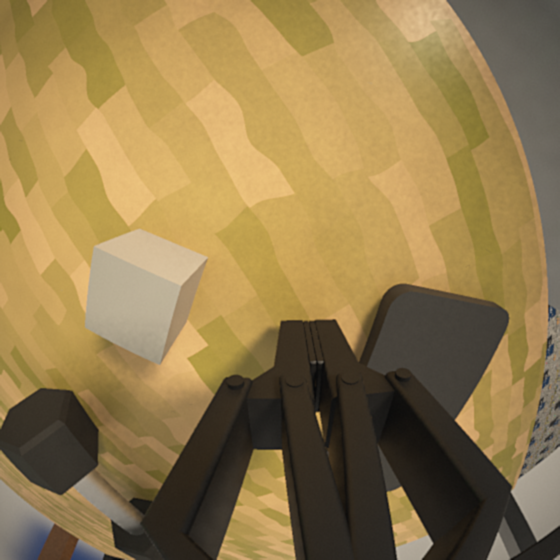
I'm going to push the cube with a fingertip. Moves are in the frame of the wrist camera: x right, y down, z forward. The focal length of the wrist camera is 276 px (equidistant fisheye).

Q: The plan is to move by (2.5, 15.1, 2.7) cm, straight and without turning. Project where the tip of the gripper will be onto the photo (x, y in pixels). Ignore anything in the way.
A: (330, 532)

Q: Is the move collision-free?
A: Yes

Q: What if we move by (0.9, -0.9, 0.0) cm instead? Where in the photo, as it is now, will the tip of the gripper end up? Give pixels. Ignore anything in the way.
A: (330, 322)
